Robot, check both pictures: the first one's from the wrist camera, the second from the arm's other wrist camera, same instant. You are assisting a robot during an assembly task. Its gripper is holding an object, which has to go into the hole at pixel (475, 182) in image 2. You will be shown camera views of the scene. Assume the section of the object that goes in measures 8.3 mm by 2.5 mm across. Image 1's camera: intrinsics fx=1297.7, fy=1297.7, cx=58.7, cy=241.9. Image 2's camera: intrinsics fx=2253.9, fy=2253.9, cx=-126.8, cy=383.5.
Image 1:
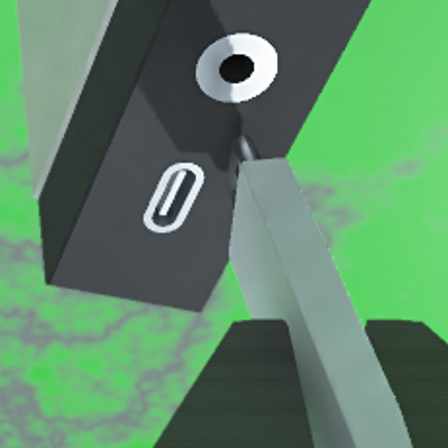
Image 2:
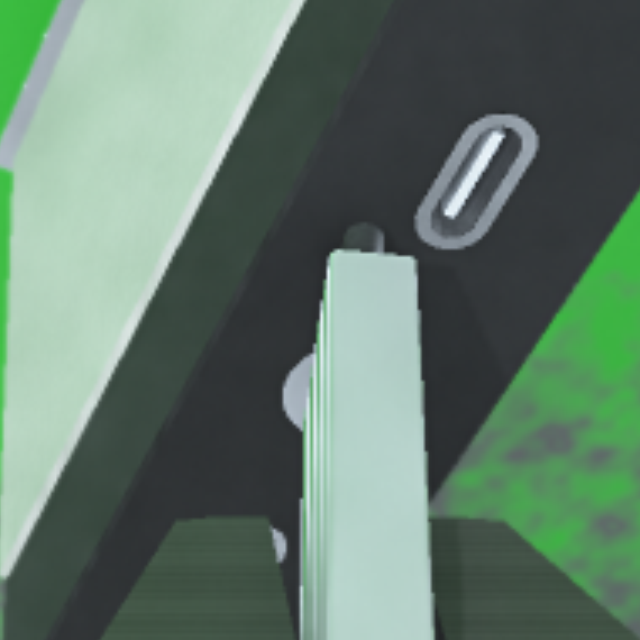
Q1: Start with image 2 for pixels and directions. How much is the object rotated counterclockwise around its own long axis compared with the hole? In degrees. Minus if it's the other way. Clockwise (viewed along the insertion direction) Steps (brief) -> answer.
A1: Across its tip, its midline runs from (337, 273) to (377, 276)
Matched to the hole, that would run from (339, 268) to (375, 281)
So it's rolled about 18° counterclockwise
Answer: 18
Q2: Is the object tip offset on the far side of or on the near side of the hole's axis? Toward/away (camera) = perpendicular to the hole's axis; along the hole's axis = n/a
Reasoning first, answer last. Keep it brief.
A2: Image 2: tip at (357, 274), hole at (475, 182)
Image 1: tip at (239, 163), hole at (173, 198)
Let g be the gap along the axis, d the offset away from image 2's camera, and s the offset to the right in image 2
s ≈ -8.2 mm
In image 2 it looks 3.9 mm out along the axis: 0.58 g + 0.81 d + 0.04 s = 3.9
In image 1 it looks -2.3 mm out along the axis: 0.66 g - 0.75 d + 0.07 s = -2.3
Solving: g = 1.8 mm, d = 3.9 mm
Answer: far side
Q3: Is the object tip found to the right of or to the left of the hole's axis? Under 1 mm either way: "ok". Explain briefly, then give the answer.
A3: Tip at (357, 274), hole at (475, 182)
Gap along the axis ≈ 1.8 mm
Pushed straight in, it lands at (354, 258)
Its miss has a component of 132.7 px left
Scale that way ≈ 16.18 px/mm
Offset = 132.7 / 16.18 = 8.2 mm
Answer: left
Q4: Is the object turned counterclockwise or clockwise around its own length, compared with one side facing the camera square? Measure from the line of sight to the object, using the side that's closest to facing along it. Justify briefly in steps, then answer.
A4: Across its tip, its midline runs from (337, 273) to (377, 276)
Square to the camera, that would run from (337, 275) to (377, 274)
So it's rolled about 8° clockwise
Answer: clockwise
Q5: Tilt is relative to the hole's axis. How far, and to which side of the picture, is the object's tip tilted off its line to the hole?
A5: 4° to the right
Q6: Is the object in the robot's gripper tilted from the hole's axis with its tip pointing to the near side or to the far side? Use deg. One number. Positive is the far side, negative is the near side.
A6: 3
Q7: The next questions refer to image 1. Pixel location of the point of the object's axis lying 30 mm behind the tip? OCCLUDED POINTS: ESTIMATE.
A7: (322, 368)
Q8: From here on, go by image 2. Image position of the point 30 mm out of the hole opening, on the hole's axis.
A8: (552, 506)
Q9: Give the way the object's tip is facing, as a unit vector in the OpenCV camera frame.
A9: [0.16, -0.60, 0.78]
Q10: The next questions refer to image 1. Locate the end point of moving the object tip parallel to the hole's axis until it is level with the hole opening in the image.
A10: (236, 152)
